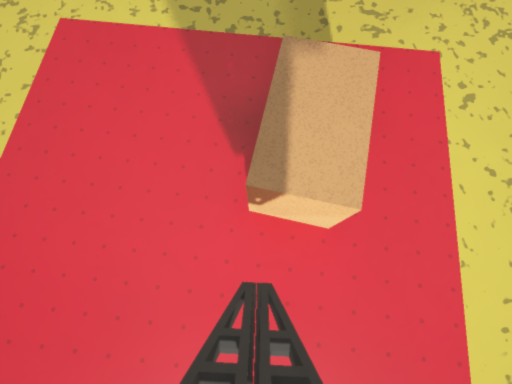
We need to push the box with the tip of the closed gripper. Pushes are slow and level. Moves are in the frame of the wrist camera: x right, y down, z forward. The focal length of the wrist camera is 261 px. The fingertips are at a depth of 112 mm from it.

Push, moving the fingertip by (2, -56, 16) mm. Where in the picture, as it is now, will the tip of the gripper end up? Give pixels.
(260, 160)

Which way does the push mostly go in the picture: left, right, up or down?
up

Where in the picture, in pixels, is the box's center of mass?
(307, 139)

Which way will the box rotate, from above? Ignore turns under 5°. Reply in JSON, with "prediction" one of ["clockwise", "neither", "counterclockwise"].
{"prediction": "clockwise"}
